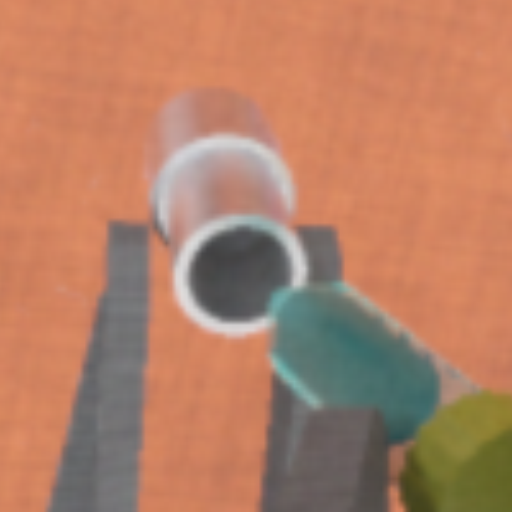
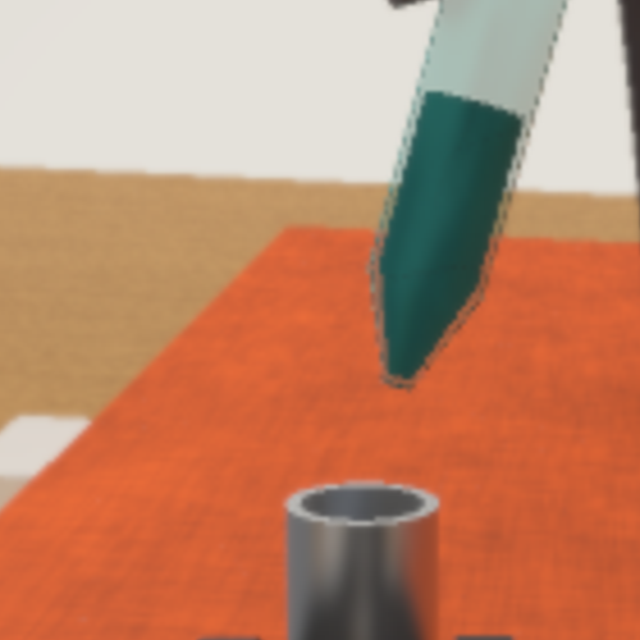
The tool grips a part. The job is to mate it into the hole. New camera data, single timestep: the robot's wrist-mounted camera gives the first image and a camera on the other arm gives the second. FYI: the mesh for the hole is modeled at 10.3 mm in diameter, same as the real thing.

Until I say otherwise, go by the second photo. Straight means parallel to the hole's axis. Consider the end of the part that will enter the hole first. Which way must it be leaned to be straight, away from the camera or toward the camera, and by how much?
Away from the camera, 3°

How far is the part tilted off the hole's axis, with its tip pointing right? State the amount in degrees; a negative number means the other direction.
-15

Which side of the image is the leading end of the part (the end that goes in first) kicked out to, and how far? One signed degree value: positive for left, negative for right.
15°
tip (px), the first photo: (282, 300)
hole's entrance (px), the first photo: (240, 275)
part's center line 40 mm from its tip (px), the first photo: (498, 490)
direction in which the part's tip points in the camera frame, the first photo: [-0.53, -0.23, 0.81]
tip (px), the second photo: (397, 385)
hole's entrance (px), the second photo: (362, 502)
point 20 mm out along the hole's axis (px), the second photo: (362, 260)
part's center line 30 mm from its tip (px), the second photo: (497, 26)
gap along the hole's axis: 9.6 mm
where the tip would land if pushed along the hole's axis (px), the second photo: (396, 498)
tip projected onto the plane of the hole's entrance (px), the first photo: (270, 261)
